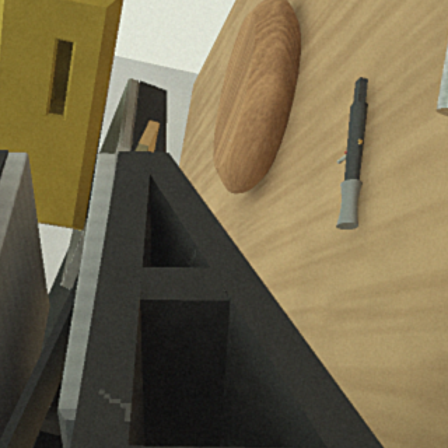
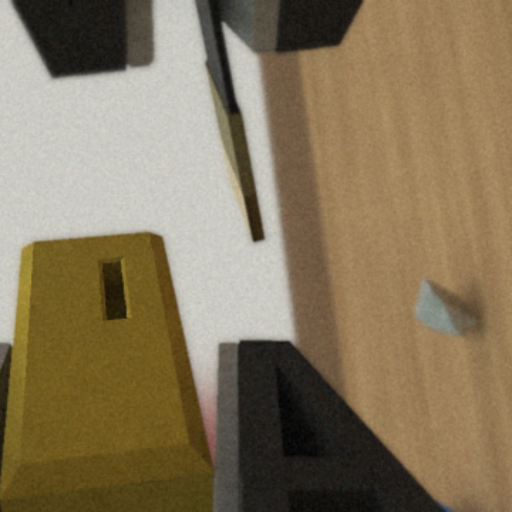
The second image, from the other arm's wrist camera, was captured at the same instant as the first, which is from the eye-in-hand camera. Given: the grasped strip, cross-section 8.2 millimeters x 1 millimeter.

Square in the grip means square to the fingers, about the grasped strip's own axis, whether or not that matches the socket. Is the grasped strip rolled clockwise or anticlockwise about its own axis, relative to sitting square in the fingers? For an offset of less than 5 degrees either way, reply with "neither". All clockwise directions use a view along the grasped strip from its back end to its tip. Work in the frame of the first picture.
Clockwise
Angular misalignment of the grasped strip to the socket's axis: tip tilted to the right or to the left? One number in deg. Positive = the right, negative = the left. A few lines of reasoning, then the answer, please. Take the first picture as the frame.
Tip at (148, 154)
30 mm back along its center line: (37, 399)
If it were straight, that would be at (130, 383)
The difference has a component of 86.1 px to the left
At about 14.69 px/mm, that's 86.1 / 14.69 = 5.9 mm
Its back end leans asin(5.9 / 30) = 11° that way, so its tip points to the right
=> +11
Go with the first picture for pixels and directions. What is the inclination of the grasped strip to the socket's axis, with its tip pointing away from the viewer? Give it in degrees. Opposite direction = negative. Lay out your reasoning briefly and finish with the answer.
If it were straight, the grasped strip would be seen about 31° from end-on
It's seen about 39° from end-on
Its back end leans 39 - 31 = 8° away from the viewer, so its tip points toward the viewer
=> -8
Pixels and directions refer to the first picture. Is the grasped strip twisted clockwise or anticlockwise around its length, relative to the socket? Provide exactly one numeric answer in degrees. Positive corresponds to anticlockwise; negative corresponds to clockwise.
+1
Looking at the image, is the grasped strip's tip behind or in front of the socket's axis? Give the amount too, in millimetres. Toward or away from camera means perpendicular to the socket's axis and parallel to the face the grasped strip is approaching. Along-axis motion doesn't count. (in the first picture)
2.6 mm behind
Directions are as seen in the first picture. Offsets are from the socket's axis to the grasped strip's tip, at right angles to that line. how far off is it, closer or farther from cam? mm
farther, 2.6 mm
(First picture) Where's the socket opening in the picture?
(60, 79)
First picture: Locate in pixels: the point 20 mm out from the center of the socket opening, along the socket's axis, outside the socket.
(26, 181)
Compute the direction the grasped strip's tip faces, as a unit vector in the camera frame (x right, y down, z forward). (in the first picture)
[0.23, -0.57, 0.79]
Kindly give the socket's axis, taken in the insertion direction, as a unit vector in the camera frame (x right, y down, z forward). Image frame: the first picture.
[0.01, -0.51, 0.86]
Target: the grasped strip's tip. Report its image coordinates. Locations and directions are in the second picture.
(246, 209)
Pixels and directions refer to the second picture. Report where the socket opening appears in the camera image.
(113, 286)
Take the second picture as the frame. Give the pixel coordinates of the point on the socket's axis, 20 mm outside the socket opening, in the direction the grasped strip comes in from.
(84, 27)
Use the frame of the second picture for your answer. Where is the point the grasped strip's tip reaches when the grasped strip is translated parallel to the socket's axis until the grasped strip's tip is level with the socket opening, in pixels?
(246, 293)
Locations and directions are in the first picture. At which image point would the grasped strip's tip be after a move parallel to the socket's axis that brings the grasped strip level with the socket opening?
(151, 119)
